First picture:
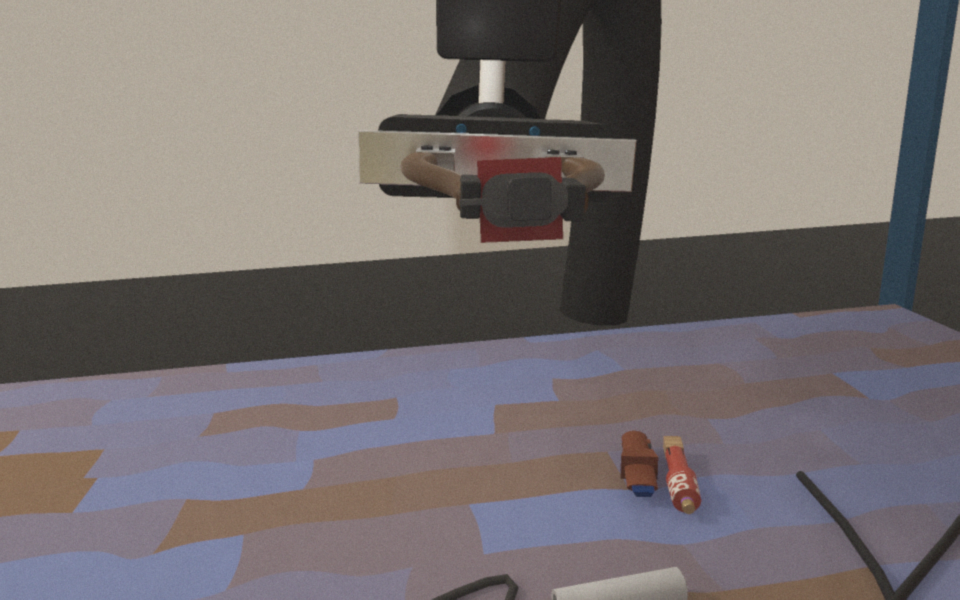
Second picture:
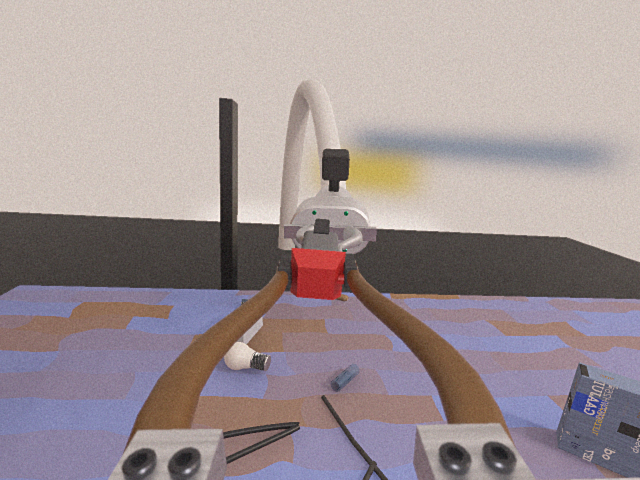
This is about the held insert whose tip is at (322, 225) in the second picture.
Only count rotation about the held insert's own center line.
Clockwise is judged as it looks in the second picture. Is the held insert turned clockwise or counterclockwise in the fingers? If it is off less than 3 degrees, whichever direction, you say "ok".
clockwise
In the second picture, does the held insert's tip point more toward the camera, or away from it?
away
